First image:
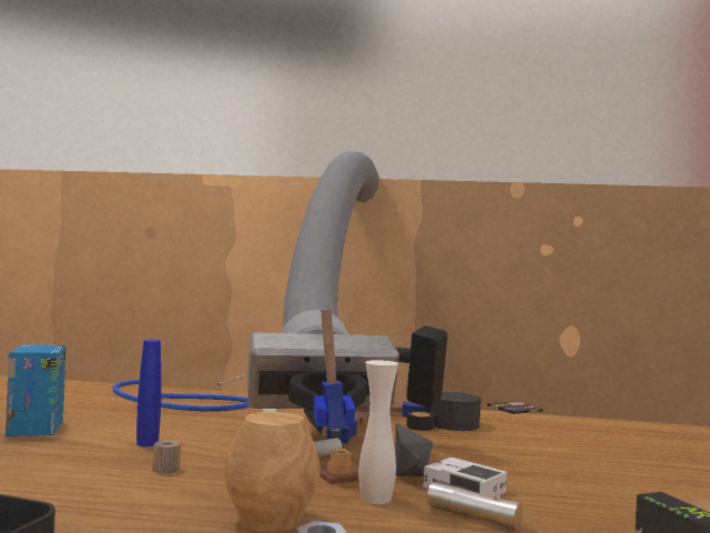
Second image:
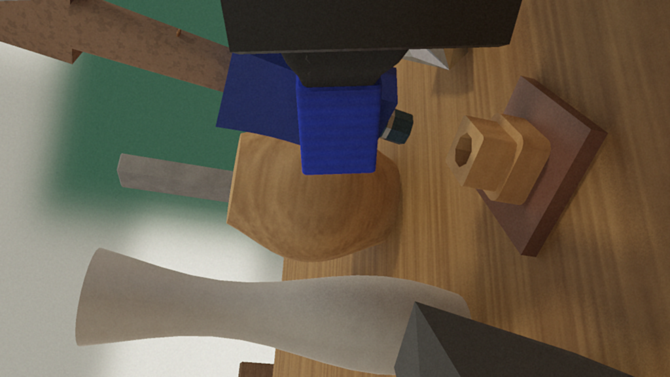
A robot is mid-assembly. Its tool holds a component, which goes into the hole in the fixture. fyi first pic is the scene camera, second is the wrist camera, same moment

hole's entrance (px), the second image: (463, 150)
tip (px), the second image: (406, 130)
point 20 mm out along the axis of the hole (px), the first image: (342, 425)
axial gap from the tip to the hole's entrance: 12 mm
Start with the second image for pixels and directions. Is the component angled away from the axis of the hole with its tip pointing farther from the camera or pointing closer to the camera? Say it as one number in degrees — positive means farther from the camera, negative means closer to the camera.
-3
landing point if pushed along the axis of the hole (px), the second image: (457, 140)
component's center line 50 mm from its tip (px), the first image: (330, 370)
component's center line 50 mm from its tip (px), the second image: (183, 56)
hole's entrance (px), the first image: (341, 451)
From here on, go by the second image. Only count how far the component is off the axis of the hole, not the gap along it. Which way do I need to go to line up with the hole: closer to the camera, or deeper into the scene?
Closer to the camera.
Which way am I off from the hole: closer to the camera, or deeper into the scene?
Deeper into the scene.
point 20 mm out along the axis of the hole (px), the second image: (378, 133)
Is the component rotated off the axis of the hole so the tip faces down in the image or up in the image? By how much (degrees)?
down, 7 degrees
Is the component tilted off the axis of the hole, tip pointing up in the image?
no
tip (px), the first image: (336, 435)
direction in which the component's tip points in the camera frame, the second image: [0.94, 0.28, 0.19]
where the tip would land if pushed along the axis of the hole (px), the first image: (335, 452)
